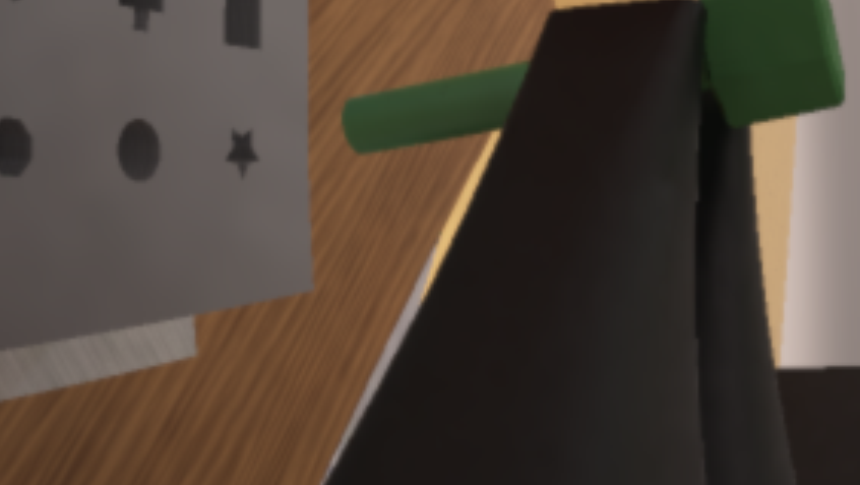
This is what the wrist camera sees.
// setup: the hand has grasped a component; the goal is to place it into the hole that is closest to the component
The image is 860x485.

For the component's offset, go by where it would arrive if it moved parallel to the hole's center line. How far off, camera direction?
3.2 mm too far from the camera.
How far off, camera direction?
3.2 mm too far from the camera.
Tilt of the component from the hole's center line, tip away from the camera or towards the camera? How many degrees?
0°
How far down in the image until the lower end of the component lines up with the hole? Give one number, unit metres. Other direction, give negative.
0.0028
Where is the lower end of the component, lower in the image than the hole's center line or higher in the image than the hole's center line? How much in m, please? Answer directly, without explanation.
higher, 0.0028 m
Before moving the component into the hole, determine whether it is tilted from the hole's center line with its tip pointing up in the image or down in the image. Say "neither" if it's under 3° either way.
down
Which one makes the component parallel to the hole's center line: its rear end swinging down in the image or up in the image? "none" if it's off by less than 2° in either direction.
down
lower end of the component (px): (358, 125)
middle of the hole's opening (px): (139, 150)
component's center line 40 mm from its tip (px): (754, 45)
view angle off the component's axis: 58°
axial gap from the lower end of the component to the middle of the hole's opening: 0.0280 m
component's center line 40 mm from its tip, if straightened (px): (762, 114)
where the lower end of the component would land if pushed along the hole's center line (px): (158, 125)
